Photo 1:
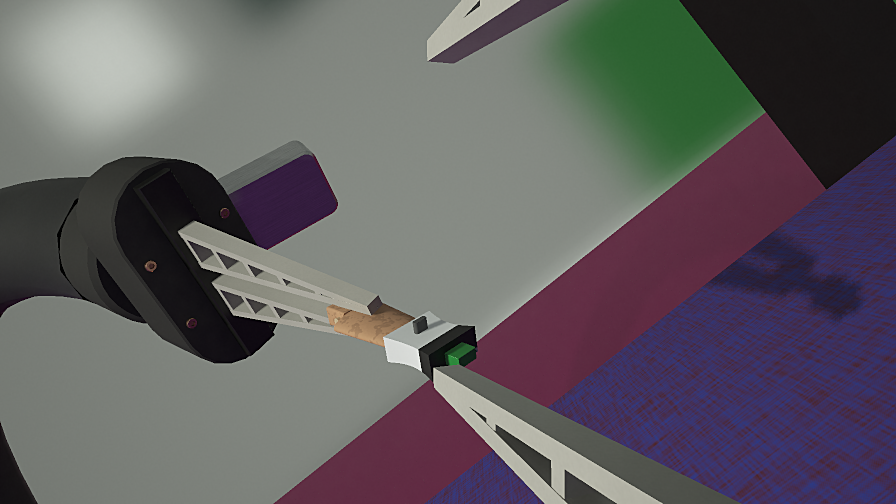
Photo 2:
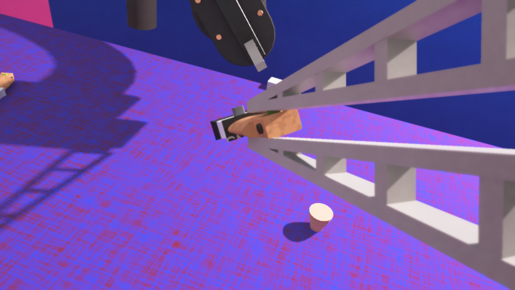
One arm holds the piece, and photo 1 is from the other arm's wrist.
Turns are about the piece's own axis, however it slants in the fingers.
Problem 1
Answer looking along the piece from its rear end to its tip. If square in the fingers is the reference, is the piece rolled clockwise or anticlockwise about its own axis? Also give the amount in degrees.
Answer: Anticlockwise, 16°
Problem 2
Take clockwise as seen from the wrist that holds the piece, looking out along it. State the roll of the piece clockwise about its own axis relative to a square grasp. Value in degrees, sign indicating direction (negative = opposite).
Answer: -16
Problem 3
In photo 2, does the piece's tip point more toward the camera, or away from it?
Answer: Away
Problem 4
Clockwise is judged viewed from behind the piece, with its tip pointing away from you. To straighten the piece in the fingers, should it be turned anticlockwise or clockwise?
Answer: Clockwise
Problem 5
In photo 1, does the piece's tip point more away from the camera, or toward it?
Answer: Toward
